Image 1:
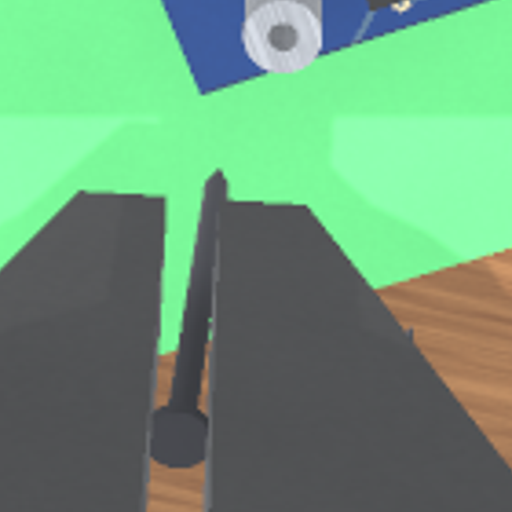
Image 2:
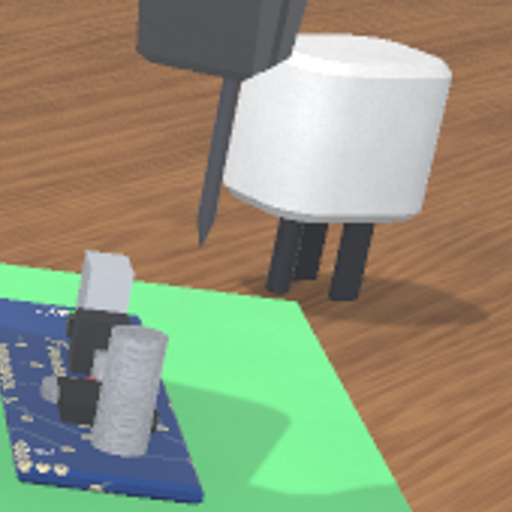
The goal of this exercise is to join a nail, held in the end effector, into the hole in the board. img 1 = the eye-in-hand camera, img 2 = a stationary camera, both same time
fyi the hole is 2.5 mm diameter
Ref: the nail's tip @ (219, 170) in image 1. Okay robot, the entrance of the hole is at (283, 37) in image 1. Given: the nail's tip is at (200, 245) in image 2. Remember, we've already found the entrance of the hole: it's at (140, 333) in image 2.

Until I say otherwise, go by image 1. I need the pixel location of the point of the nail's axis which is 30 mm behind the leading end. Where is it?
(186, 383)

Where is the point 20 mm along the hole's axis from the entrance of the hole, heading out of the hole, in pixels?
(283, 149)

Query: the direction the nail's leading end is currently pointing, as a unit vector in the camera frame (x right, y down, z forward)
[0.04, -0.52, 0.86]

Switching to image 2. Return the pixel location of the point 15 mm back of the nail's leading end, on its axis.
(226, 109)

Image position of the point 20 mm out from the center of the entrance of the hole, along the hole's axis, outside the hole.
(174, 157)

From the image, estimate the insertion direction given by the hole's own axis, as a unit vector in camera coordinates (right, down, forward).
[-0.12, 0.90, 0.42]

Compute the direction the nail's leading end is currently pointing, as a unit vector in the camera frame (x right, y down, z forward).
[-0.10, 0.88, 0.46]

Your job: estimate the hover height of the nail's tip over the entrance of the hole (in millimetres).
12.3 mm

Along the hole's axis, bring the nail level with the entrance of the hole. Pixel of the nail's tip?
(179, 354)

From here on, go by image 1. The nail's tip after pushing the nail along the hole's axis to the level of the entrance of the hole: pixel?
(223, 100)

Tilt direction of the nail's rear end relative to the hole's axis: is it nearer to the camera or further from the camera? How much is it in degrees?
Nearer, 0.1°

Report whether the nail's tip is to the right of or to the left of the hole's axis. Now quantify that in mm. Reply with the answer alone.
Left, 4.7 mm

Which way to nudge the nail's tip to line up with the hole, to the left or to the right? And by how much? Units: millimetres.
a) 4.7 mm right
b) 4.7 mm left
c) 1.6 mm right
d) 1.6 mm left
a

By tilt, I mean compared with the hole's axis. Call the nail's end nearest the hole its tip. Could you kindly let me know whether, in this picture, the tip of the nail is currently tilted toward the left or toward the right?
The tip is tilted toward the right.

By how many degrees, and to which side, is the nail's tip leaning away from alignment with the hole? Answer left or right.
2.5 degrees, right

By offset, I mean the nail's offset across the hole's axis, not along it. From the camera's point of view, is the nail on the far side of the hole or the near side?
The far side

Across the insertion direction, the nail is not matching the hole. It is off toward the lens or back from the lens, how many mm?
Back from the lens, 5.8 mm.

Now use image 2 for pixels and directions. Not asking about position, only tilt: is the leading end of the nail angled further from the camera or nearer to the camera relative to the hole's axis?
Further

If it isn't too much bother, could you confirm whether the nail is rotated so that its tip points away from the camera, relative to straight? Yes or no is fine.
Yes
